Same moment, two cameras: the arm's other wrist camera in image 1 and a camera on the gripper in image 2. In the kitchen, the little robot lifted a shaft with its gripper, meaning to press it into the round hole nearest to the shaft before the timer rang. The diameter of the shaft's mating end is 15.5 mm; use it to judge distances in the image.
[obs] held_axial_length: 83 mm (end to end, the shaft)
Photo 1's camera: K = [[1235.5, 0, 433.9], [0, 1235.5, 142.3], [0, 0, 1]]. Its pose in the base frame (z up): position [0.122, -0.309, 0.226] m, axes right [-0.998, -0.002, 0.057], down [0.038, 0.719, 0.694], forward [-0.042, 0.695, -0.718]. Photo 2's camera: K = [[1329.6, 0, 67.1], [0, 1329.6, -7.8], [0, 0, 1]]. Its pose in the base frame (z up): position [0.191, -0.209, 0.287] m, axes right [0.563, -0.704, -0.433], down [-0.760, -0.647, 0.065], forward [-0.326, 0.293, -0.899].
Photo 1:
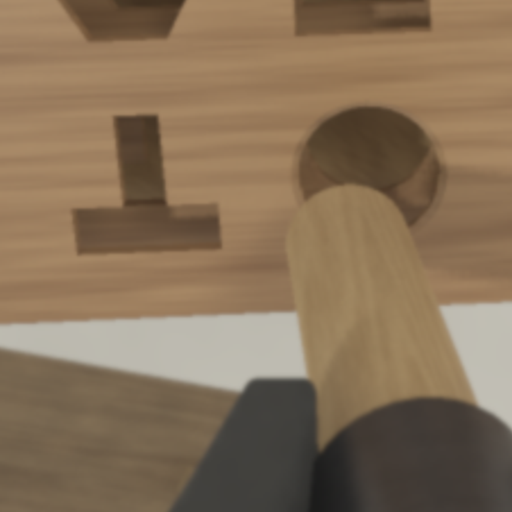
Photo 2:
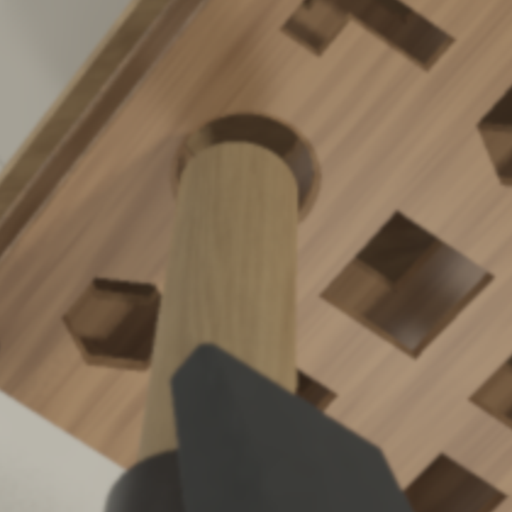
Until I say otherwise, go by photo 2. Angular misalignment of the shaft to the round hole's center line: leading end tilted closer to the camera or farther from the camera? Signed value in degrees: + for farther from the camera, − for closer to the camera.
-5
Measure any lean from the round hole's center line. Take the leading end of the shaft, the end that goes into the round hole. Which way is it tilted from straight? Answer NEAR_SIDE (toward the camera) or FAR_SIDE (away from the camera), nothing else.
NEAR_SIDE
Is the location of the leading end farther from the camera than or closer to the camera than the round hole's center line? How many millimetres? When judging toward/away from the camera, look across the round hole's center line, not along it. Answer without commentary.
closer, 4.9 mm
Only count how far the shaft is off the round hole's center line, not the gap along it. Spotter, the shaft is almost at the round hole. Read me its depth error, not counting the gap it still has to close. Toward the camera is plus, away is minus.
+4.9 mm
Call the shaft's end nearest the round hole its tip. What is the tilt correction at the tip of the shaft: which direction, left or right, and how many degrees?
Left, 5°
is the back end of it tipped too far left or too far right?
left
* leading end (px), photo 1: [347, 242]
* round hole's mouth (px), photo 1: [369, 176]
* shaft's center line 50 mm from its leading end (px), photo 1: [407, 459]
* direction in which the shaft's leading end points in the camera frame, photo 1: [-0.17, -0.31, 0.93]
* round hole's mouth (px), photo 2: [245, 178]
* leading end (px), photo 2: [237, 192]
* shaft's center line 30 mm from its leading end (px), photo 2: [225, 342]
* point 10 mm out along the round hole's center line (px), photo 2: [247, 213]
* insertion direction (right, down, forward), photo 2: [0.09, -0.34, 0.94]
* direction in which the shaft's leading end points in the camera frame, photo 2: [0.16, -0.42, 0.89]
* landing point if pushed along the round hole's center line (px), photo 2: [235, 148]
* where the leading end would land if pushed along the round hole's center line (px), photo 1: [348, 204]
